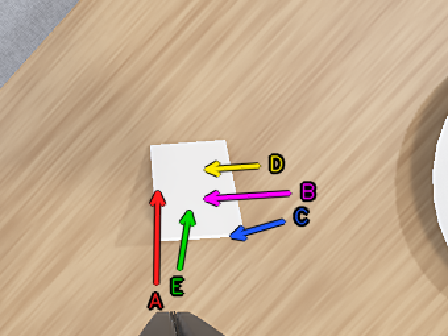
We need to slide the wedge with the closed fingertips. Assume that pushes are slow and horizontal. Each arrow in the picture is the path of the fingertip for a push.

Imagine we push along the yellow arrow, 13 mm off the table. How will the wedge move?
It slides, and turns counterclockwise by about 20° (seen from above).
